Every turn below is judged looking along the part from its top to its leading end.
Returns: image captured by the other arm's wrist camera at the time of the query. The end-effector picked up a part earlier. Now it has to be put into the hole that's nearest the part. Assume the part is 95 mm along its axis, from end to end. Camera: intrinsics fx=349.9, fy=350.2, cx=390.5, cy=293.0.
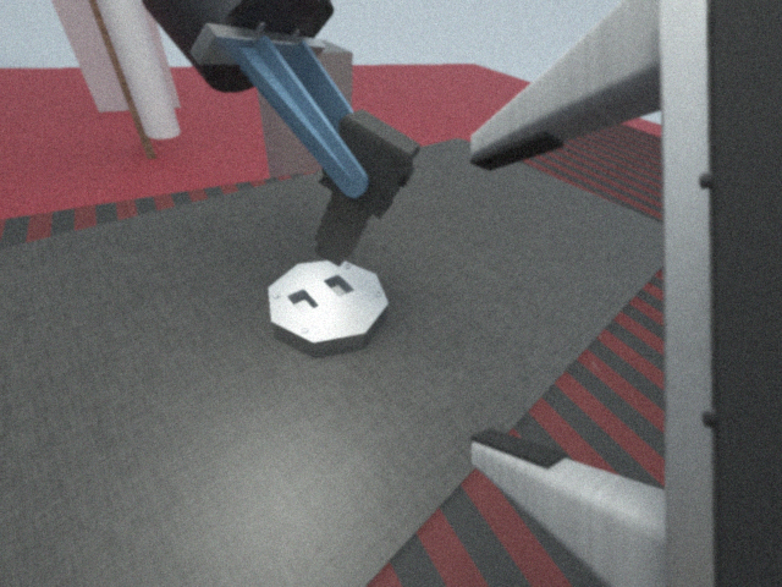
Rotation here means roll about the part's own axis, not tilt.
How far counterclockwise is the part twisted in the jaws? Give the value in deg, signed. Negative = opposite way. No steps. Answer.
3
